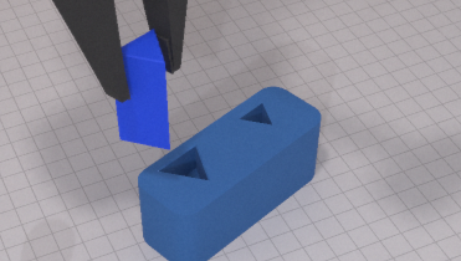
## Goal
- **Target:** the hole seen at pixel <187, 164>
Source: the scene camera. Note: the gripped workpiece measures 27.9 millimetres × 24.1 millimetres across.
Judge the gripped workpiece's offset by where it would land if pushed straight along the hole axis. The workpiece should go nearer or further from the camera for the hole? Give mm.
Further, 6.4 mm.

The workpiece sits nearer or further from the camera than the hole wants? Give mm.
Nearer, 6.4 mm.
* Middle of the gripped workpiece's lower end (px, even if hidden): (150, 135)
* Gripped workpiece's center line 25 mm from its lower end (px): (147, 99)
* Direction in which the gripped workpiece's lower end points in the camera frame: [0.02, 0.63, 0.77]
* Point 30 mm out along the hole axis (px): (186, 124)
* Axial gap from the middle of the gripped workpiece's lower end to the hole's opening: 28.9 mm
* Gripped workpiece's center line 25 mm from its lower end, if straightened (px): (147, 98)
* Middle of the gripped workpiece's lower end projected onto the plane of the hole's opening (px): (153, 174)
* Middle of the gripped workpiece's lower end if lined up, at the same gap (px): (186, 125)
